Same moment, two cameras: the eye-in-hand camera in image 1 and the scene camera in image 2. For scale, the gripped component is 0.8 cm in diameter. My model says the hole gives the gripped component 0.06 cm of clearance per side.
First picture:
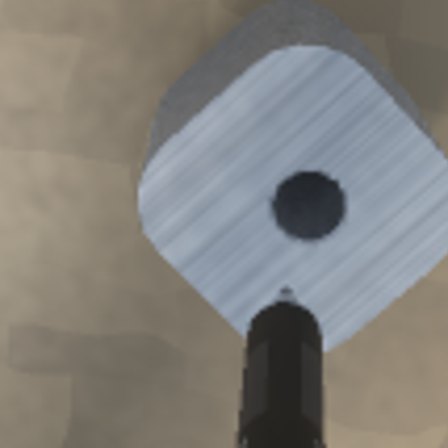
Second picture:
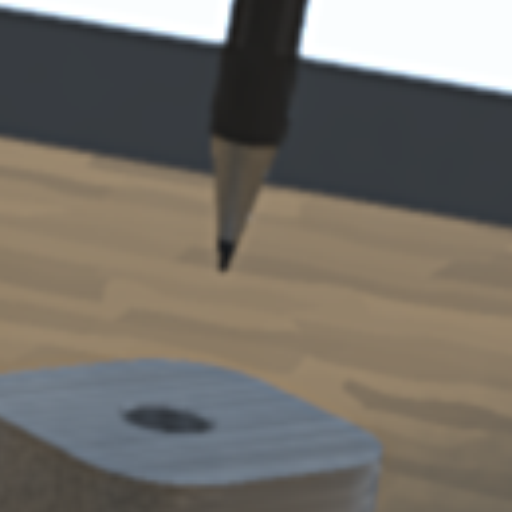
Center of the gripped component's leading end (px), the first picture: [285, 289]
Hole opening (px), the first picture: [309, 207]
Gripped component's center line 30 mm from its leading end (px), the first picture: [282, 398]
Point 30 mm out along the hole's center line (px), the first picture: [326, 295]
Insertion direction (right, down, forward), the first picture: [-0.01, -0.24, 0.97]
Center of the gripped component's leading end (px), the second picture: [222, 271]
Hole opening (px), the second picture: [167, 417]
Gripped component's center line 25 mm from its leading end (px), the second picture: [264, 35]
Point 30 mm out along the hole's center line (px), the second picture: [201, 130]
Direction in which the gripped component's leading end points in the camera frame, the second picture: [-0.15, 0.97, 0.19]
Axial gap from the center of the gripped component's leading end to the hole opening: 14.4 mm
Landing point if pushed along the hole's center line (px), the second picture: [206, 406]
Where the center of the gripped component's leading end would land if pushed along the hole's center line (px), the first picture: [281, 247]

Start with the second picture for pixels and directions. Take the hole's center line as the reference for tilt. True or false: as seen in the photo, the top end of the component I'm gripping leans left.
False

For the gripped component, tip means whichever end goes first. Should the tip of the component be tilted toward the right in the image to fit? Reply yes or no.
yes

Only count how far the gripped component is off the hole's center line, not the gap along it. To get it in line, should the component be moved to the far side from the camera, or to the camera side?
To the camera side, 5.3 mm.

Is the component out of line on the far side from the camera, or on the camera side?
On the far side from the camera, 5.3 mm.

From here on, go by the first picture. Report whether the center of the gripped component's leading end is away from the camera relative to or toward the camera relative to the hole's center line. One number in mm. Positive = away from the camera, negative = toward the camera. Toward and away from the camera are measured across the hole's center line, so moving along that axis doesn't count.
+4.8

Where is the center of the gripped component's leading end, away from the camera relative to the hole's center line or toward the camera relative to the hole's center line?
Away
